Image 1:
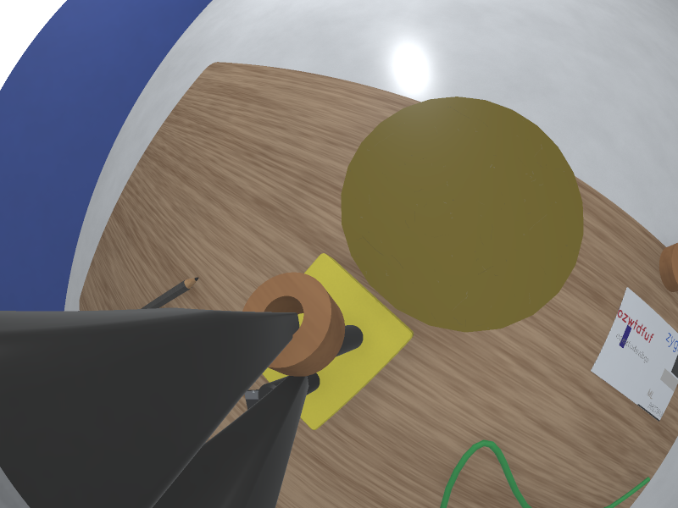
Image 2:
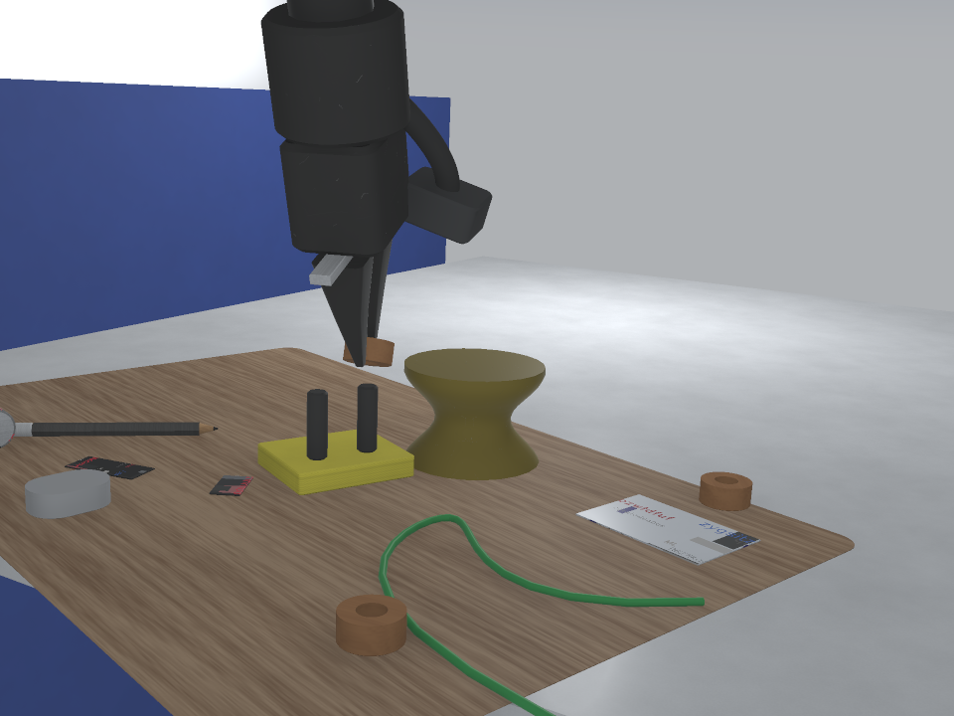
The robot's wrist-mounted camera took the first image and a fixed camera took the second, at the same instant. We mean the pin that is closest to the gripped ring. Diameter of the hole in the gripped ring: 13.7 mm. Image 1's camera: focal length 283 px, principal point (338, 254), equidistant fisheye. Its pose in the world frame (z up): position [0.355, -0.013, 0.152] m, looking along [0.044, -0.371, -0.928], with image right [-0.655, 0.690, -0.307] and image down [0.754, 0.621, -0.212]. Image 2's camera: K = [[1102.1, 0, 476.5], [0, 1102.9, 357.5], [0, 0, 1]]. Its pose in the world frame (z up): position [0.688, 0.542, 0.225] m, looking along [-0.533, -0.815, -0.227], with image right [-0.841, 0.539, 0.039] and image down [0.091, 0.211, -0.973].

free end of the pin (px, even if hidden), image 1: (321, 344)
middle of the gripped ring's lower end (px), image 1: (301, 332)
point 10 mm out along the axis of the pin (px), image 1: (310, 346)
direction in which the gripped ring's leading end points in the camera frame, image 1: [0.30, 0.55, 0.78]
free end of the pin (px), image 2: (367, 385)
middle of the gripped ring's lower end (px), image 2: (367, 362)
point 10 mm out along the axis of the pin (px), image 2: (368, 369)
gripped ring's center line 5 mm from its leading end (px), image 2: (368, 354)
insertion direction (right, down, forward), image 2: [-0.04, 0.97, 0.23]
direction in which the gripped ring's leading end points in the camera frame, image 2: [-0.11, 0.99, -0.13]
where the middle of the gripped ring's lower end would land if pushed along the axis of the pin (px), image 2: (367, 383)
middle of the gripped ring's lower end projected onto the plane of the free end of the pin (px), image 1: (316, 331)
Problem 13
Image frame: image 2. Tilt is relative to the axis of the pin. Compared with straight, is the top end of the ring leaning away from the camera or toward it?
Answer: Away
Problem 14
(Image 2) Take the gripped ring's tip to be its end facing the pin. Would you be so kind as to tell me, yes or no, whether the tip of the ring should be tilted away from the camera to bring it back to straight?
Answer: Yes
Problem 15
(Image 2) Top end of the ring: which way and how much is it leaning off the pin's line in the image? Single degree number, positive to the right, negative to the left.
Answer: 6°
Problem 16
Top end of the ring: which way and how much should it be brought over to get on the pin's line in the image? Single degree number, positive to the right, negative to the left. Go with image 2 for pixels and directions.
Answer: -6°
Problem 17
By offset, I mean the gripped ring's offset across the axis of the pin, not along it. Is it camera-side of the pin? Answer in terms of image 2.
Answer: No.
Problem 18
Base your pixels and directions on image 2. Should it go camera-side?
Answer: Yes.
